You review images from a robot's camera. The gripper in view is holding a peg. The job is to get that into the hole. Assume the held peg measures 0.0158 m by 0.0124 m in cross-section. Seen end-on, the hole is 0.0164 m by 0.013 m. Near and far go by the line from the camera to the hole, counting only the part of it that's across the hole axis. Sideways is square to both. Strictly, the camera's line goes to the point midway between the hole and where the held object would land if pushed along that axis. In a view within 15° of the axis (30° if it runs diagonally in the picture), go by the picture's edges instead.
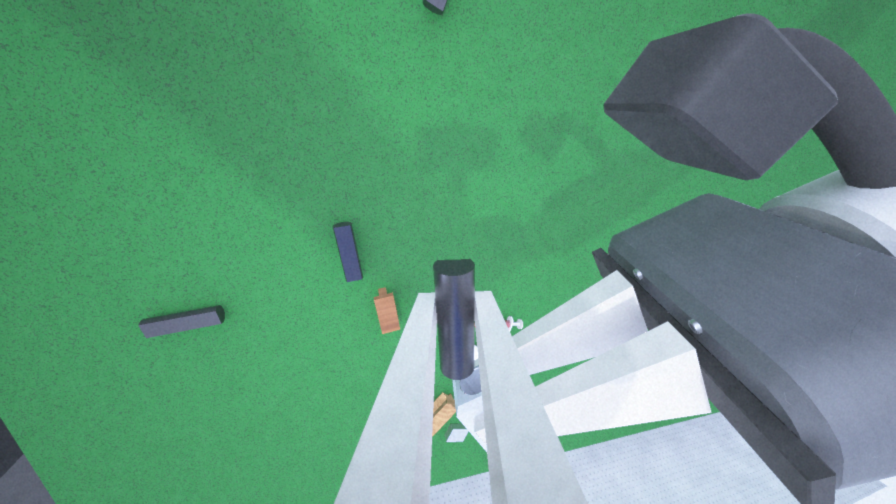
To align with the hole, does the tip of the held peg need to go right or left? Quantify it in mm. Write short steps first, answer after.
Tip at [457, 365], hole at [475, 377]
Gap along the axis ≈ 10.3 mm
Pushed straight in, it lands at [467, 379]
Its miss has a component of 7.1 px left
Scale that way ≈ 2.19 px/mm
Offset = 7.1 / 2.19 = 3.2 mm
=> 3.2 mm right

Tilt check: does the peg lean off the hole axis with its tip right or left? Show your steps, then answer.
Tip at [457, 365]
50 mm back along its center line: [454, 270]
If it were straight, that would be at [396, 285]
The difference has a component of 53.9 px right
At about 2.62 px/mm, that's 53.9 / 2.62 = 20.6 mm
Its back end leans asin(20.6 / 50) = 24° that way, so its tip points left
=> Left

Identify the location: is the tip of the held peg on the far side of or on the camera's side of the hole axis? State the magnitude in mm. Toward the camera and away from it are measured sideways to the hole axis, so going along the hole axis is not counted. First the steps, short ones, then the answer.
Tip at [457, 365], hole at [475, 377]
Gap along the axis ≈ 10.3 mm
Pushed straight in, it lands at [467, 379]
Its miss has a component of 3.8 px away from the camera
Scale that way ≈ 1.62 px/mm
Offset = 3.8 / 1.62 = 2.3 mm
=> 2.3 mm to the far side
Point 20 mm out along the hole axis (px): [454, 350]
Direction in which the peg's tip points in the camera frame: [0.04, 0.89, 0.45]
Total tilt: 27 deg
